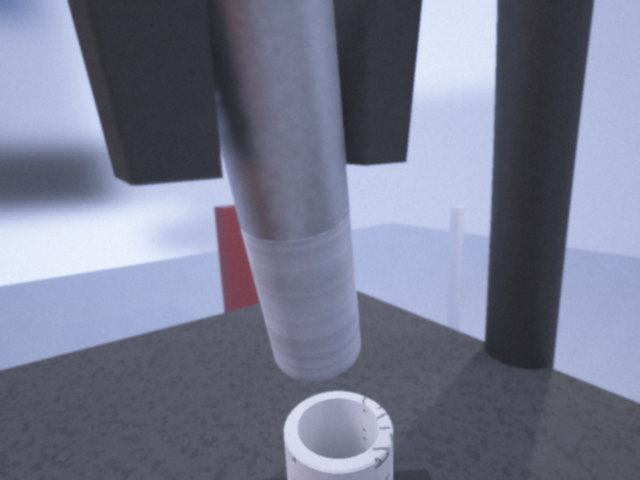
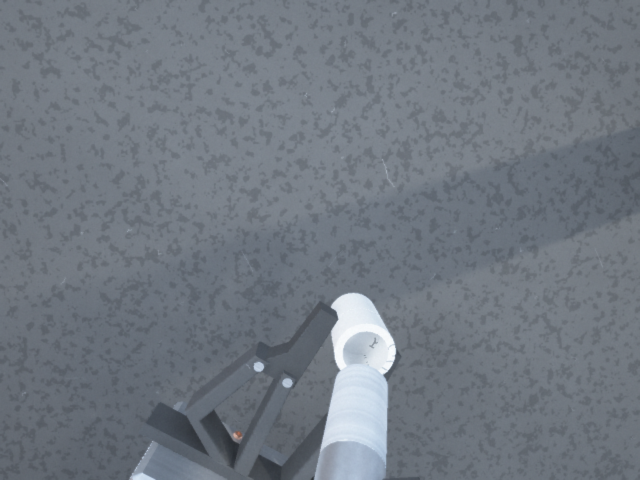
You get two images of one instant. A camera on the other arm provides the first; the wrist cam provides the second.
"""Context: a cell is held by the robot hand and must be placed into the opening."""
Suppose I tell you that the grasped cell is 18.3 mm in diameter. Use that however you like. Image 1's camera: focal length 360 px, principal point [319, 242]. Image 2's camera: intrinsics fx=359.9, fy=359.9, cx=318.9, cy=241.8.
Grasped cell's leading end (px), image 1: [317, 345]
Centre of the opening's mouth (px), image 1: [338, 425]
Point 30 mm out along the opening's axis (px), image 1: [333, 307]
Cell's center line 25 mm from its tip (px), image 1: [300, 244]
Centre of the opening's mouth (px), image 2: [365, 353]
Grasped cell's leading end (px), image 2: [361, 384]
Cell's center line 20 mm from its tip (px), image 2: [355, 431]
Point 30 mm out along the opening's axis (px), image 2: [379, 394]
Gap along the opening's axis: 22.9 mm
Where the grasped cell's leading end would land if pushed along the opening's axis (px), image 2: [353, 354]
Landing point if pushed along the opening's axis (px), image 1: [321, 436]
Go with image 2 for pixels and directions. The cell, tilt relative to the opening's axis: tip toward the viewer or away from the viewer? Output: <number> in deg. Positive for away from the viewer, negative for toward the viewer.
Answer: -7
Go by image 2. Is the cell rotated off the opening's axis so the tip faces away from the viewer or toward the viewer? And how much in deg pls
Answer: Toward, 7°
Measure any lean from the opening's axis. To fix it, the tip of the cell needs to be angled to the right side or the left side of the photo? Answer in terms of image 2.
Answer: It needs to be angled to the left side.
